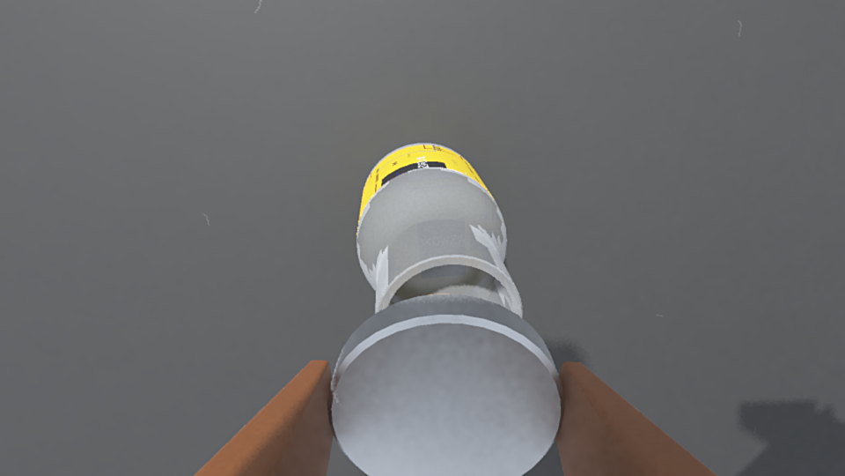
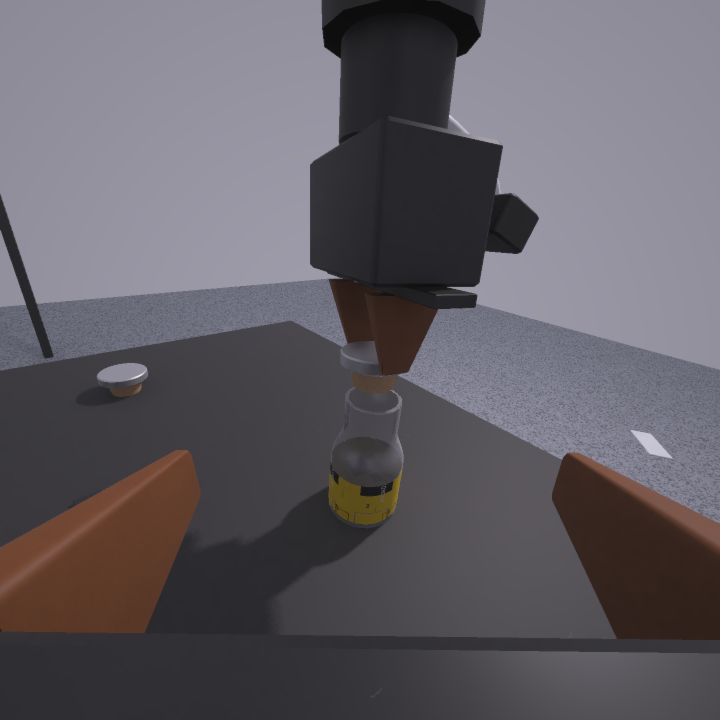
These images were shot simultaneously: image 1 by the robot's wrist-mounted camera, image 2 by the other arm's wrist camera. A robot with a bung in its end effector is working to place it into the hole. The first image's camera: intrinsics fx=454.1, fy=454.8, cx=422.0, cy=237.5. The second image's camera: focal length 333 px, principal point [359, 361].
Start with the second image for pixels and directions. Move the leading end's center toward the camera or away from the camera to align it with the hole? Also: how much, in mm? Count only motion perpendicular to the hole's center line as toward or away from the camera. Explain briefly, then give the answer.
The second image: leading end at [373, 384], hole at [373, 397]
The first image: leading end at [442, 342], hole at [449, 322]
Let g be the gap along the axis, d the offset away from the second image's camera, and s the offset to the right in the second image
s ≈ -1.2 mm
In the second image it looks 8.4 mm out along the axis: 0.86 g + 0.51 d = 8.4
In the first image it looks 4.0 mm out along the axis: 0.58 g - 0.54 d - 0.62 s = 4.0
Solving: g = 8.2 mm, d = 2.7 mm
So: 2.7 mm toward
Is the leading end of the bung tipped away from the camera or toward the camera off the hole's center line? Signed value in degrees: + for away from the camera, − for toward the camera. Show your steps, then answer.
If it were straight, the bung would be seen about 62° from end-on
It's seen about 66° from end-on
Its back end leans 66 - 62 = 4° away from the camera, so its leading end points toward the camera
So: -4
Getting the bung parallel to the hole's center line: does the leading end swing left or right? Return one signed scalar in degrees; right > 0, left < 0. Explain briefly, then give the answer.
Leading end at [373, 384]
20 mm back along its center line: [375, 355]
If it were straight, that would be at [376, 356]
The difference has a component of 1.1 px left
At about 1.6 px/mm, that's 1.1 / 1.6 = 0.7 mm
Its back end leans asin(0.7 / 20) = 2° that way, so its leading end points right
So: -2
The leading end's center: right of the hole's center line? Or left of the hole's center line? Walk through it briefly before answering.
Leading end at [373, 384], hole at [373, 397]
Gap along the axis ≈ 8.2 mm
Pushed straight in, it lands at [372, 395]
Its miss has a component of 1.9 px left
Scale that way ≈ 1.53 px/mm
Offset = 1.9 / 1.53 = 1.2 mm
So: Left
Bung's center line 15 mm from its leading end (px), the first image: [444, 387]
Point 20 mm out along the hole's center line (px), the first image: [462, 377]
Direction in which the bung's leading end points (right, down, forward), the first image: [0.01, -0.40, 0.92]
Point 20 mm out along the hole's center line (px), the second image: [376, 370]
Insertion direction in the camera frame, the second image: [-0.08, 0.91, 0.41]
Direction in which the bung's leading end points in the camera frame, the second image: [-0.05, 0.94, 0.34]
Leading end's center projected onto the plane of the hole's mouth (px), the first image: [438, 322]
